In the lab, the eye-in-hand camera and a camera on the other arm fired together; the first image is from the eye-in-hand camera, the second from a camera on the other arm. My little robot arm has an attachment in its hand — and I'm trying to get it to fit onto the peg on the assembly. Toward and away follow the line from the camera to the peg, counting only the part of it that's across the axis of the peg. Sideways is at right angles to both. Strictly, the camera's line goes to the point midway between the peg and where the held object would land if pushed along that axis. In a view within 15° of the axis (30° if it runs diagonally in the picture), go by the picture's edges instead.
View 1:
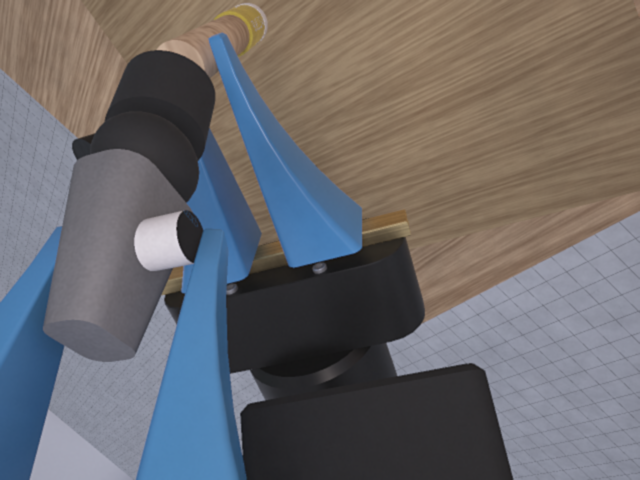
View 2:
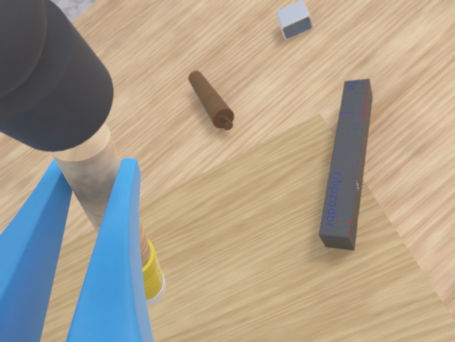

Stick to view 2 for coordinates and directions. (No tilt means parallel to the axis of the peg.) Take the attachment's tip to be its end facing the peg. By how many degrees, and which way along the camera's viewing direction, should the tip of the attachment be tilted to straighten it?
18° toward the camera
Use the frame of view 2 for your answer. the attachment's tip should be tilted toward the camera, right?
yes
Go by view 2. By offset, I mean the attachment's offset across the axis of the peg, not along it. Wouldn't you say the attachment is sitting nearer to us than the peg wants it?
Yes
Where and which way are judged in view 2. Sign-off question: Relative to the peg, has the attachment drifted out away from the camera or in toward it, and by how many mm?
In toward the camera, 3.4 mm
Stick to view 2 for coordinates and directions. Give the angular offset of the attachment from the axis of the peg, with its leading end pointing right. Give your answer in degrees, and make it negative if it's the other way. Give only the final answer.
16
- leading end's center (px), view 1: x=170, y=89
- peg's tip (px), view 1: x=178, y=67
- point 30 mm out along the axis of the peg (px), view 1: x=138, y=92
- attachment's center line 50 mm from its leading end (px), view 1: x=121, y=244
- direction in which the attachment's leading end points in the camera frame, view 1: [0.02, -0.80, 0.60]
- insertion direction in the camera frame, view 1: [0.07, -0.48, 0.87]
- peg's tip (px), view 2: x=79, y=138
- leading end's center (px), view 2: x=60, y=99
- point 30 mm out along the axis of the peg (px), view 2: x=29, y=28
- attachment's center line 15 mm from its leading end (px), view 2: x=15, y=61
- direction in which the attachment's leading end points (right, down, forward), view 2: [0.08, 0.24, 0.97]
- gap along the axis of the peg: 15.6 mm
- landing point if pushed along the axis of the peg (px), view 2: x=82, y=147
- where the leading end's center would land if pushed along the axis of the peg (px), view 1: x=188, y=77
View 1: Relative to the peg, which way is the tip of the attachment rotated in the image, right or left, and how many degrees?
Left, 2 degrees
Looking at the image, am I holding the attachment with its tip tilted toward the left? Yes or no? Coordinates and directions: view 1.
Yes
